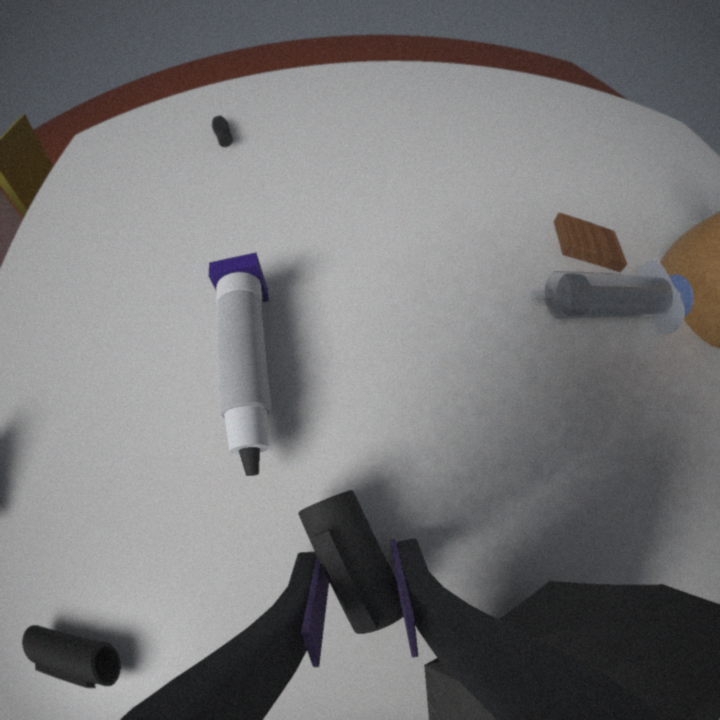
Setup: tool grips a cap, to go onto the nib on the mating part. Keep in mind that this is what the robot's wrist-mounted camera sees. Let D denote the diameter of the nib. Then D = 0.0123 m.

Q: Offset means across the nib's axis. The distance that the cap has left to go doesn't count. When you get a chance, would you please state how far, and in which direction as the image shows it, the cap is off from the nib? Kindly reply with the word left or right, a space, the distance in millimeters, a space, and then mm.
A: right 18.2 mm
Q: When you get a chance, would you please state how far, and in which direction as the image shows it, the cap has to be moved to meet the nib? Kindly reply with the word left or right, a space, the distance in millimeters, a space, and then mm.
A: left 18.2 mm
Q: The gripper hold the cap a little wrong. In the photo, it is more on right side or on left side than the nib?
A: Right side
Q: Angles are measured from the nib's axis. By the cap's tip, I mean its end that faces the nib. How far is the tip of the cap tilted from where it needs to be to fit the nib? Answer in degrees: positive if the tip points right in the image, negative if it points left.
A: -13°
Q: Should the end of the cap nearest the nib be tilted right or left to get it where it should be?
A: right
